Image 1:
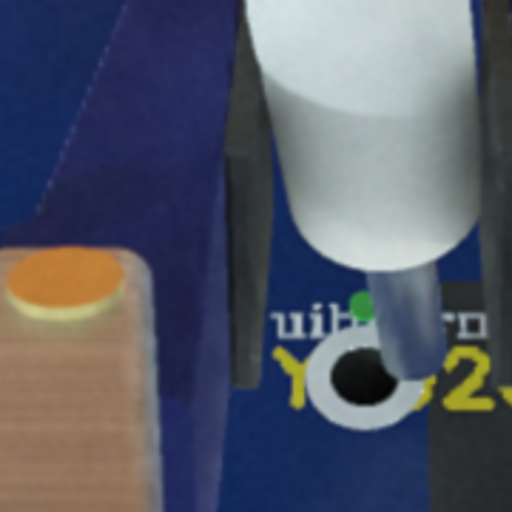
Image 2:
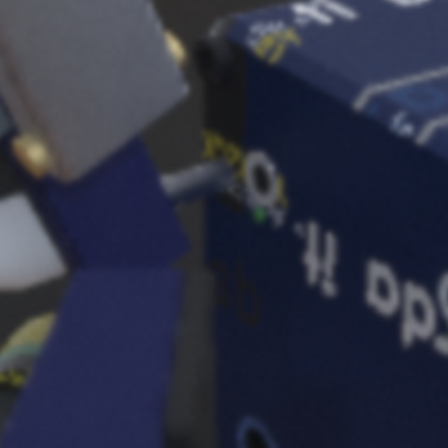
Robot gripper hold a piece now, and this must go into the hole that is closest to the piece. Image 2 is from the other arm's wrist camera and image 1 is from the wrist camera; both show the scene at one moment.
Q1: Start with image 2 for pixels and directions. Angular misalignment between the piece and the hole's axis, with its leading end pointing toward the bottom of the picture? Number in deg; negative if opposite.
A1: -3

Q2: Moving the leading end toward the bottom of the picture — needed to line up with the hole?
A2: Yes

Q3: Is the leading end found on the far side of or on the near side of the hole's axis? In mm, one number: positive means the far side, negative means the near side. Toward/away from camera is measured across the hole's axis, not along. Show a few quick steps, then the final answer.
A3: Image 2: leading end at (228, 173), hole at (261, 179)
Image 1: leading end at (415, 358), hole at (365, 376)
Let g be the gap along the axis, d the offset away from image 2's camera, and s the offset downward in image 2
s ≈ -1.9 mm
In image 2 it looks 3.9 mm out along the axis: 0.85 g + 0.52 d = 3.9
In image 1 it looks 3.1 mm across the axis (right is positive): 0.88 d - 0.48 s = 3.1
Solving: g = 3.1 mm, d = 2.5 mm
=> 2.5

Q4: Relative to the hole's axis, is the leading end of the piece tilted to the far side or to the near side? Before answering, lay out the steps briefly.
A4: Leading end at (228, 173)
30 mm back along its center line: (37, 235)
If it were straight, that would be at (25, 227)
The difference has a component of 9.2 px to the near side
At about 3.54 px/mm, that's 9.2 / 3.54 = 2.6 mm
Its rear end leans asin(2.6 / 30) = 5° that way, so its leading end points to the far side
=> Far side
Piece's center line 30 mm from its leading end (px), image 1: (365, 49)
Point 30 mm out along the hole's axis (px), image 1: (363, 76)
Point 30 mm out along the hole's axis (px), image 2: (59, 234)
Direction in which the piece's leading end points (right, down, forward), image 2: [0.74, -0.29, 0.60]
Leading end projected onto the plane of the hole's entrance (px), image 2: (248, 168)
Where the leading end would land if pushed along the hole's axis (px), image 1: (414, 383)
